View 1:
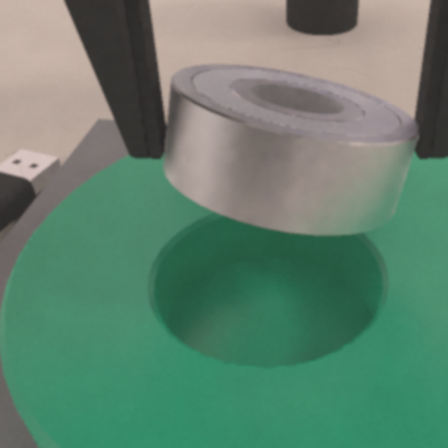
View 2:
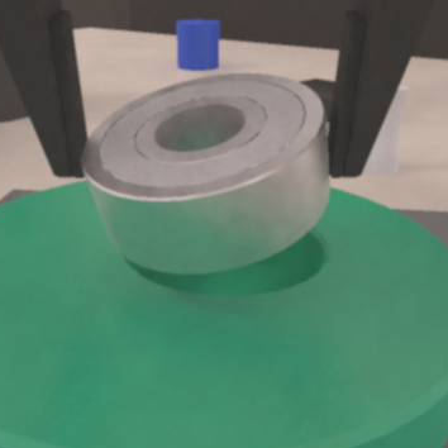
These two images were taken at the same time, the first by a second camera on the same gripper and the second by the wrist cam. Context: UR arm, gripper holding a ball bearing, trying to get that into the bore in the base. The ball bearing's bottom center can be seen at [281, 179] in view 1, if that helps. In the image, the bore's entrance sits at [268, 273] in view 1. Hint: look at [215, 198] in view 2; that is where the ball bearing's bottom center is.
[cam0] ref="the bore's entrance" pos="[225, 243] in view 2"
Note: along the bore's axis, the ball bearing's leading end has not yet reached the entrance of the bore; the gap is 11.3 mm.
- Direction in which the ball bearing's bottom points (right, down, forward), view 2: [0.19, 0.70, 0.68]
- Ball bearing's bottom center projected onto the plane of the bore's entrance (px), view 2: [214, 264]
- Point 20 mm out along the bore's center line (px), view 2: [227, 127]
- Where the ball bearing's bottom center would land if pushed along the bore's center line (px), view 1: [282, 239]
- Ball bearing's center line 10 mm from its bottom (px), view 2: [202, 139]
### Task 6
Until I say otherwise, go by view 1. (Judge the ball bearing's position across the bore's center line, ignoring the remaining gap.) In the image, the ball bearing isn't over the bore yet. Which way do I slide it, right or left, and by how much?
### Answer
Left, 2.3 mm
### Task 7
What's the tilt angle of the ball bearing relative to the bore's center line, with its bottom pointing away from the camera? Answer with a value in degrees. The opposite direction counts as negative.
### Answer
-12
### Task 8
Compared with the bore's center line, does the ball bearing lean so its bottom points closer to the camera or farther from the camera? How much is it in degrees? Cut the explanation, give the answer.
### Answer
Closer, 12°
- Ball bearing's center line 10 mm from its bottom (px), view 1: [295, 112]
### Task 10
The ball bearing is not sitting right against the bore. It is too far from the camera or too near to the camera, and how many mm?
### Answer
Too far from the camera, by 7.9 mm.
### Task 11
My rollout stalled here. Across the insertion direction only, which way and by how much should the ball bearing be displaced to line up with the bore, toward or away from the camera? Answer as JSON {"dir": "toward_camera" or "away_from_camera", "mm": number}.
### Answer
{"dir": "toward_camera", "mm": 7.9}
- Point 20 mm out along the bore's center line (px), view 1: [264, 156]
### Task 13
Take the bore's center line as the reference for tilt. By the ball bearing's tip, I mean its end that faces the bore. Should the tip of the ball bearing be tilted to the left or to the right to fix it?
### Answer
The tip should be tilted to the right.
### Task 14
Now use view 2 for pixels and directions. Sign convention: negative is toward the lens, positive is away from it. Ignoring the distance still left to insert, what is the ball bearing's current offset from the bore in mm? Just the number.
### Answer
-8.0
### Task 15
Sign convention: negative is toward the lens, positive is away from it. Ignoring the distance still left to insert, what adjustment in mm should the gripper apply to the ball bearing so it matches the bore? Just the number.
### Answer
8.0
